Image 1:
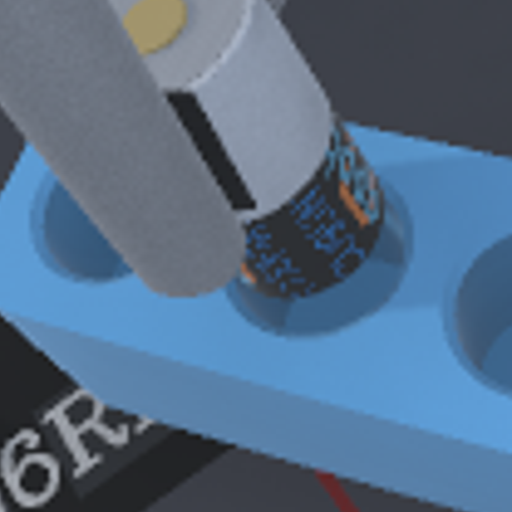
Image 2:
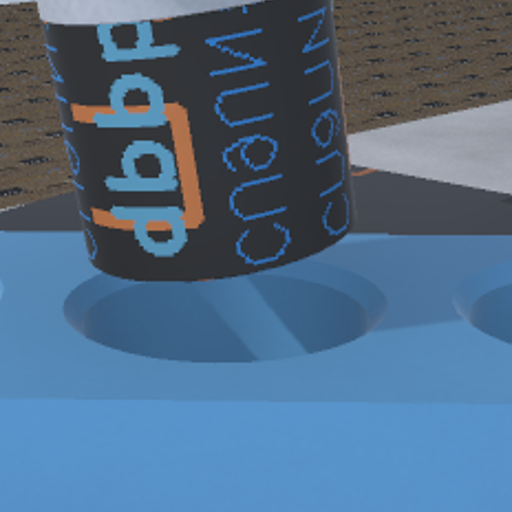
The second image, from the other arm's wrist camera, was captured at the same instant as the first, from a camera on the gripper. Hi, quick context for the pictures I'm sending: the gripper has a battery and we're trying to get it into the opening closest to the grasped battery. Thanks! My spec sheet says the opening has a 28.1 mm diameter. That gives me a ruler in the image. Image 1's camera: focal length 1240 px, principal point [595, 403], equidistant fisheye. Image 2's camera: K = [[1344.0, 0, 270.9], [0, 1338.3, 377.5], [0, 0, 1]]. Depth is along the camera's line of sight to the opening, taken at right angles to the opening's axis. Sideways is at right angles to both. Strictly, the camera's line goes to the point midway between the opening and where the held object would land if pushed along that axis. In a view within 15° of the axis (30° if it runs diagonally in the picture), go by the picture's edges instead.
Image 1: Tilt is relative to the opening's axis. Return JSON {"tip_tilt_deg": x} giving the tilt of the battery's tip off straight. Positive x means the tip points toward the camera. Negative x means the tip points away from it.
{"tip_tilt_deg": 5}
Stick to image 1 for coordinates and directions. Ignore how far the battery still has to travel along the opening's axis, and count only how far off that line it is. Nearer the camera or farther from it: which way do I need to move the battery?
Nearer the camera.
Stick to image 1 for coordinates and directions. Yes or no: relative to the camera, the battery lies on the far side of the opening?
Yes
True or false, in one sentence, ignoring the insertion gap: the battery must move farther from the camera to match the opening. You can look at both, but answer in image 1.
False, it must not move farther from the camera.
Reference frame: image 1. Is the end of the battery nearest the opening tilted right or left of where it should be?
right
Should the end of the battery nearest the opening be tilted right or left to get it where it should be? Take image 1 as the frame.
left
